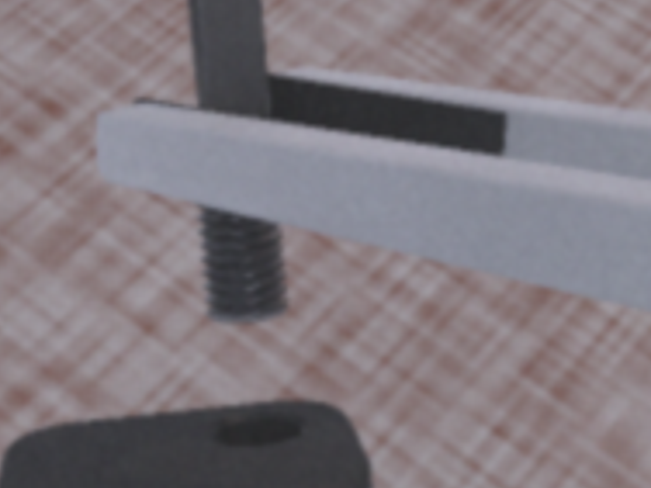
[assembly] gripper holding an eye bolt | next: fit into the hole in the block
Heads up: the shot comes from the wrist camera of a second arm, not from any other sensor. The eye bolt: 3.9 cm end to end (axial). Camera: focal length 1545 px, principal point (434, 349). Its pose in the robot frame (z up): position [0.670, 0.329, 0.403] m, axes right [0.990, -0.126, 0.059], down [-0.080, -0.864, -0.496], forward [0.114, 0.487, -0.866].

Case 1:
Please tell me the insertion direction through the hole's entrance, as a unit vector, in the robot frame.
[0.00, -0.70, -0.71]
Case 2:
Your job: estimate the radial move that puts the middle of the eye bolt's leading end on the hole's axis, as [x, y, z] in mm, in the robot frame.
[0.0, 0.0, 0.0]
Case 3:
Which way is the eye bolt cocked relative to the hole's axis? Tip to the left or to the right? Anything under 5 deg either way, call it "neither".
neither
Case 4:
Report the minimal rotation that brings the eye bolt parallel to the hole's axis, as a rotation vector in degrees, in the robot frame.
[0, 0, 0]
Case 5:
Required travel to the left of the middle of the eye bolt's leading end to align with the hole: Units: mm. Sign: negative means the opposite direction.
0.0
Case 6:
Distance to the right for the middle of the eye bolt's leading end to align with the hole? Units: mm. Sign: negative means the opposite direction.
0.0
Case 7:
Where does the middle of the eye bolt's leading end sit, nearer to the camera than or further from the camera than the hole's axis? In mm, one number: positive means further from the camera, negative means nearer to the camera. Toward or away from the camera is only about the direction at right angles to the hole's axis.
0.0
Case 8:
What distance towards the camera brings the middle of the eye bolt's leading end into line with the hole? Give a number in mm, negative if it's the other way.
0.0
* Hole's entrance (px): (256, 428)
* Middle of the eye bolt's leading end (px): (247, 313)
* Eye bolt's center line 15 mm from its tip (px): (234, 152)
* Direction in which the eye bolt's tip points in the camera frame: [0.05, 0.96, 0.28]
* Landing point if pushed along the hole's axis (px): (257, 428)
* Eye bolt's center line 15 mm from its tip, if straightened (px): (234, 152)
